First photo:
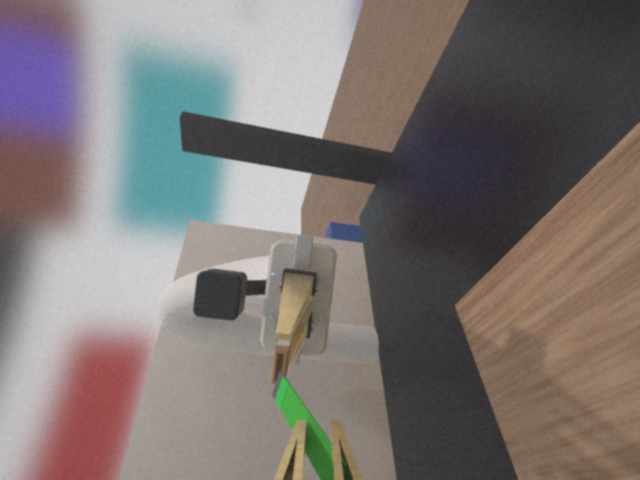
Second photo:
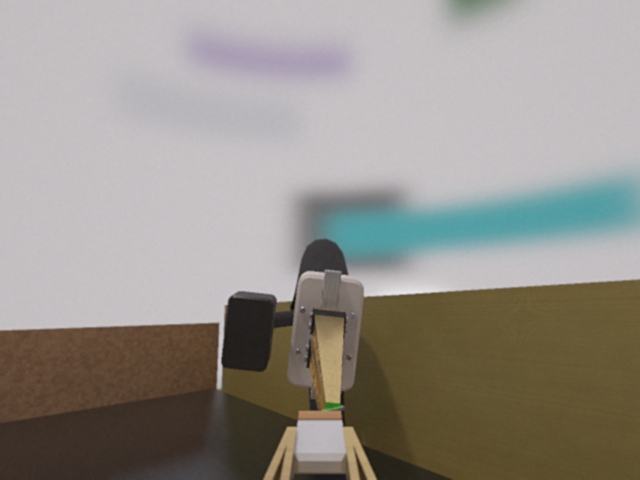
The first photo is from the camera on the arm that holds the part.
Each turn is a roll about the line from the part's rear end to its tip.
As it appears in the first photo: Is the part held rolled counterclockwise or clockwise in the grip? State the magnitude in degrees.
Clockwise, 19 degrees
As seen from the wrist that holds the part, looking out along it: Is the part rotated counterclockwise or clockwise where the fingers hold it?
Clockwise
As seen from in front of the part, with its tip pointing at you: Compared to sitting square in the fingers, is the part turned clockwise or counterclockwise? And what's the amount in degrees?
Counterclockwise, 19 degrees
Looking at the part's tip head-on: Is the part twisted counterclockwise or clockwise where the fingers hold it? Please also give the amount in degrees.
Counterclockwise, 19 degrees
